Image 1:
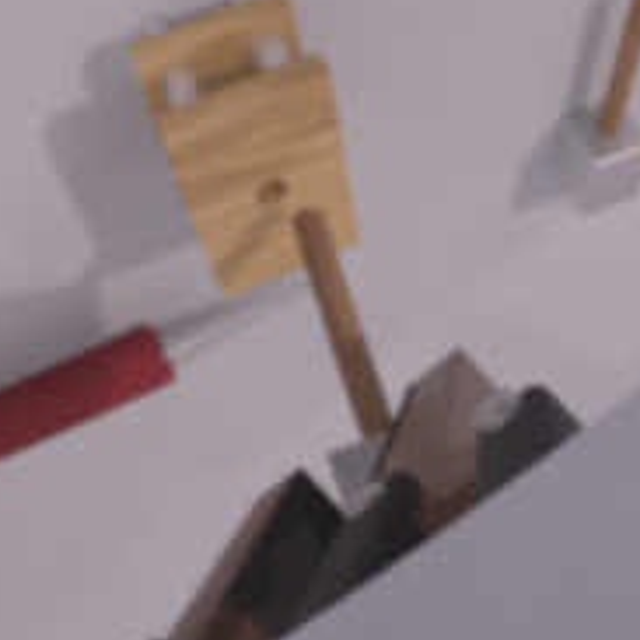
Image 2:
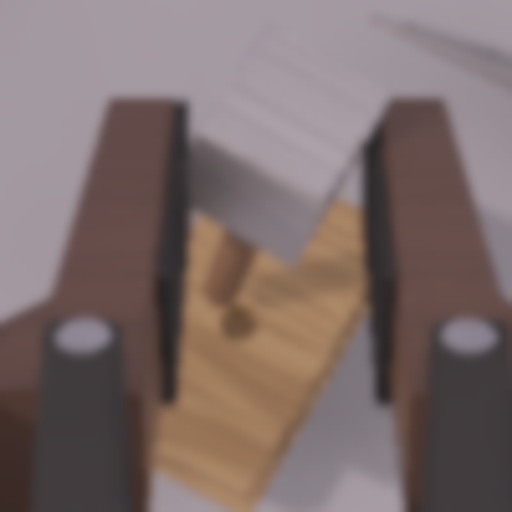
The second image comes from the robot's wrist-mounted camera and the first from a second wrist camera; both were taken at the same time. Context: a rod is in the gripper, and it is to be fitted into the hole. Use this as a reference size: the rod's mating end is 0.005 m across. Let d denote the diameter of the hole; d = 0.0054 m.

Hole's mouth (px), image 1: (271, 192)
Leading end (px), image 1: (306, 214)
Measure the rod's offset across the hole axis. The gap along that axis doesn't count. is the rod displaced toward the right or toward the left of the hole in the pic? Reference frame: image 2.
toward the left
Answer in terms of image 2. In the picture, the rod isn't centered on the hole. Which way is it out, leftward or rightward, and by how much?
Leftward, 2.2 mm
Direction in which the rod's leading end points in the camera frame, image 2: [-0.17, 0.48, 0.86]
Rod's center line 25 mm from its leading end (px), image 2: (248, 225)
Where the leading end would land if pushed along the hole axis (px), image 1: (292, 188)
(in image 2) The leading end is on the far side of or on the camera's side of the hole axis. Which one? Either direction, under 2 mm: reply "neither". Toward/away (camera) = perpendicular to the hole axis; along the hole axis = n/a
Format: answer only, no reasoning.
Far side
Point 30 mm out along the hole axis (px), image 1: (353, 350)
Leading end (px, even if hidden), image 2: (220, 291)
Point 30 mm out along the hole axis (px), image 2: (233, 245)
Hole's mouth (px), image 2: (238, 322)
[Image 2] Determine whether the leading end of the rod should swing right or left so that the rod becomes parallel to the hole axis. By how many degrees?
Right, 10°
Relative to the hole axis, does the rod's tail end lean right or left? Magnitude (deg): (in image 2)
Right, 10°
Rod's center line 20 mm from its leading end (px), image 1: (344, 331)
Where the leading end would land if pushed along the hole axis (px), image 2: (221, 304)
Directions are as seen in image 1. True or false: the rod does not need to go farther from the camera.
True
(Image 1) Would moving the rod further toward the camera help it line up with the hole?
Yes
